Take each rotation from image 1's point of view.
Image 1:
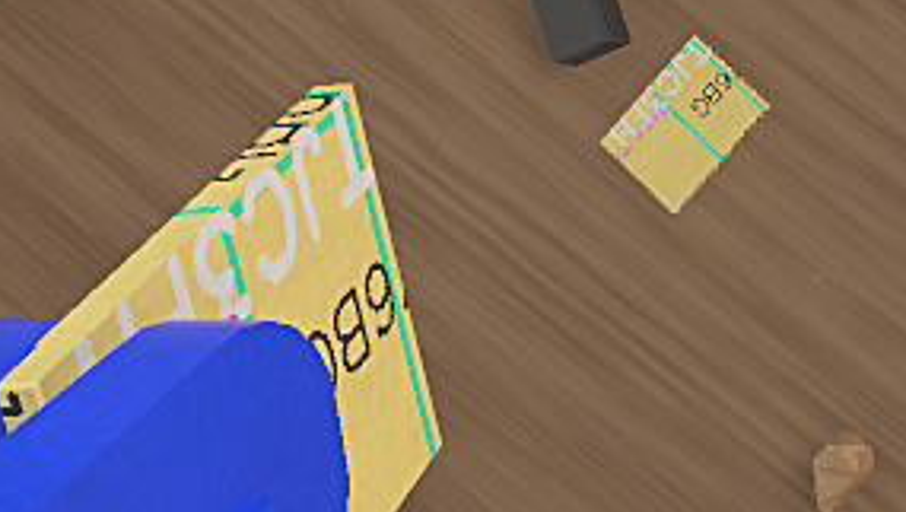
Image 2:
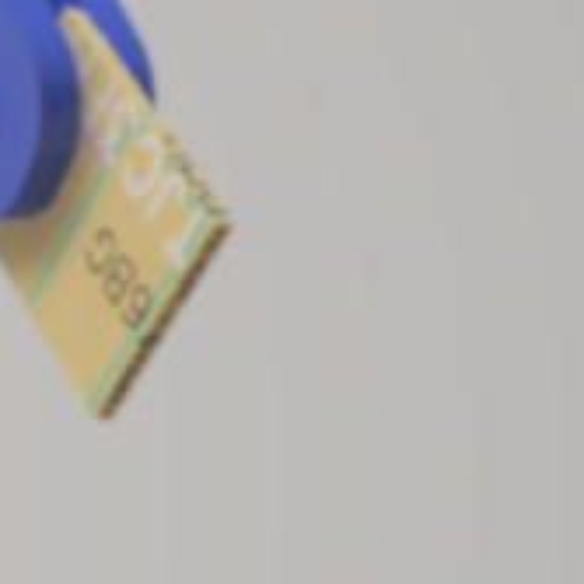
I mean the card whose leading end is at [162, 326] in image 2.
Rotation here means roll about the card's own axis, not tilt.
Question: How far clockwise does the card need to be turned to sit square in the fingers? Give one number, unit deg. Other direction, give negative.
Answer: 5
